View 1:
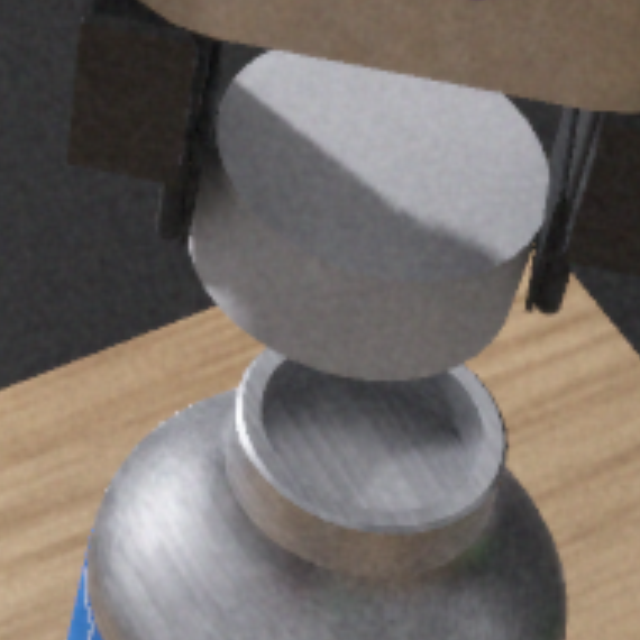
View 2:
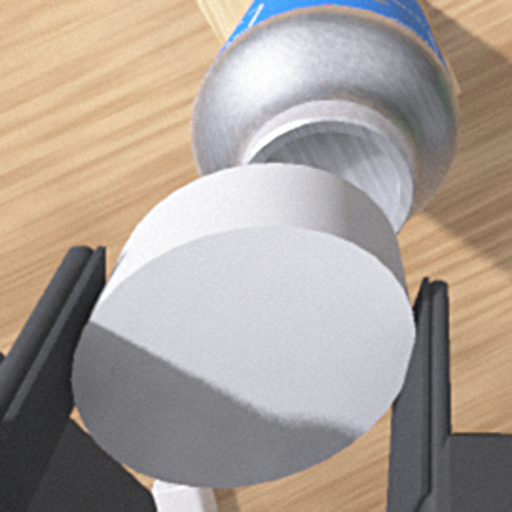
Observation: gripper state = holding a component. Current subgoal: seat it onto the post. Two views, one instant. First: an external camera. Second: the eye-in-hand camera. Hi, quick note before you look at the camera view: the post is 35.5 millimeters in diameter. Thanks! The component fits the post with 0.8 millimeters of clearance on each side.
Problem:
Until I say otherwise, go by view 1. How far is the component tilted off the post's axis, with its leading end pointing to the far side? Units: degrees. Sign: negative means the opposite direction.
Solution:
-1
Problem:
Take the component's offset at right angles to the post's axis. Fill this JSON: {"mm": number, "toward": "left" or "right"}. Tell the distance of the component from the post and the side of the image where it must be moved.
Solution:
{"mm": 8.2, "toward": "right"}
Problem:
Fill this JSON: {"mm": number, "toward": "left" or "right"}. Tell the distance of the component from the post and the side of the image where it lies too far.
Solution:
{"mm": 8.2, "toward": "left"}
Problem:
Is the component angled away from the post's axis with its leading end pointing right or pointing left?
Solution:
left
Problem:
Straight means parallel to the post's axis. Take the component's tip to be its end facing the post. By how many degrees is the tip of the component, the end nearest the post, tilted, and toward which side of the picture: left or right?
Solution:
2° to the left
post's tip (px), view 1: [372, 422]
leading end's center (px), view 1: [350, 255]
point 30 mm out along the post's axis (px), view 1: [416, 266]
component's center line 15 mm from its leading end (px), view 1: [377, 173]
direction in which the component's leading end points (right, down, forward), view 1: [-0.15, 0.73, 0.66]
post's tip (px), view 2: [328, 196]
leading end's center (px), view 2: [268, 281]
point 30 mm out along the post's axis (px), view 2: [320, 289]
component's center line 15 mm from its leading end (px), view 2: [260, 346]
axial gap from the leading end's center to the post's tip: 29.1 mm
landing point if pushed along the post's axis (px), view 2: [286, 191]
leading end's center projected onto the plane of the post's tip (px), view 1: [310, 406]
